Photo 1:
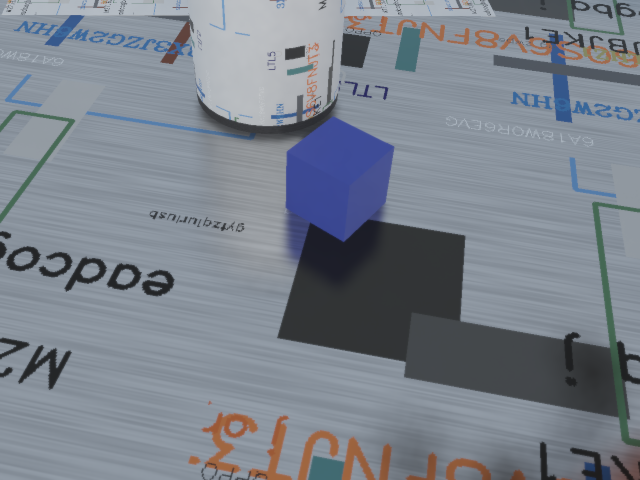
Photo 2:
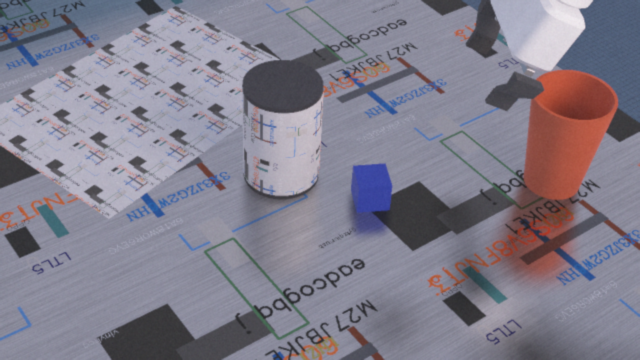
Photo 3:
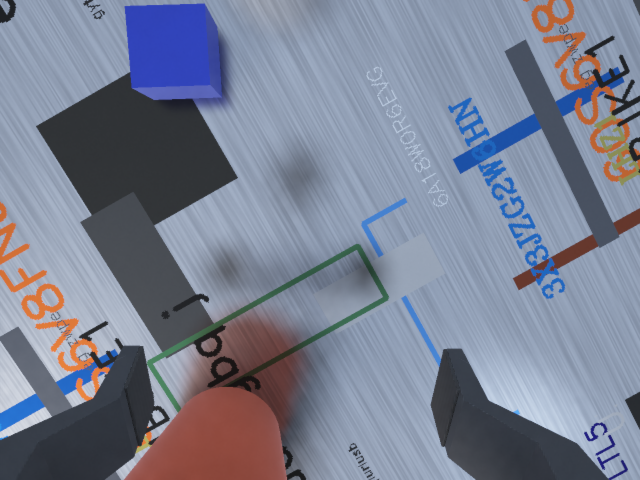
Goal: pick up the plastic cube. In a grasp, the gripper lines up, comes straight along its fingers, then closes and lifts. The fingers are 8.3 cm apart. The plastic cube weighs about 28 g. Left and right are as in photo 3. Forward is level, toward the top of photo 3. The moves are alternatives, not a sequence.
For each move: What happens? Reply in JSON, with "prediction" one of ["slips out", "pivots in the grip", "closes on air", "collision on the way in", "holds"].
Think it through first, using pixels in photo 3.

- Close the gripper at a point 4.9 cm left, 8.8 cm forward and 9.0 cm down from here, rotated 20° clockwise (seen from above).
Open fingertips: (94, 72) and (273, 142)
Their height above the table: 1.4 cm
Way in: clear.
The fingers overlap it by 1.6 cm from their tips.
They meet a corner or a slope.
That's too steep for friction to hold.
Answer: {"prediction": "slips out"}

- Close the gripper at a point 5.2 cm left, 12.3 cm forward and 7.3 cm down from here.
Open fingertips: (58, 7) and (269, 15)
Their height above the table: 3.2 cm
Way in: clear.
The fingers overlap it by 0.6 cm from their tips.
Width at the pads: 3.1 cm
Once gripped, the pads press on it about 5° from head-on.
Weight: about 28 g
Center of mass: (177, 55)
The pads can hold that.
Answer: {"prediction": "holds"}

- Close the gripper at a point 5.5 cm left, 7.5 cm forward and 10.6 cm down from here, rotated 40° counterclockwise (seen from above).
Open fingertips: (113, 194) and (247, 83)
Their height above the table: -0.1 cm
Way in: a finger hits the table at (267, 103).
Answer: {"prediction": "collision on the way in"}

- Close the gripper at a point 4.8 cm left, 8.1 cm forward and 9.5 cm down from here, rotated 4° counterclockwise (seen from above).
Open fingertips: (95, 128) and (280, 121)
Their height above the table: 1.0 cm
Way in: clear.
Between the pads: nothing. They close 0.3 cm to the side of it.
Answer: {"prediction": "closes on air"}

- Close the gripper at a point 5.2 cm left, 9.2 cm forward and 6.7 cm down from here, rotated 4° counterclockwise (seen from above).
Open fingertips: (54, 92) and (267, 85)
Their height above the table: 3.7 cm
Way in: clear.
Between the pads: nothing. They close 0.6 cm short of it.
Answer: {"prediction": "closes on air"}
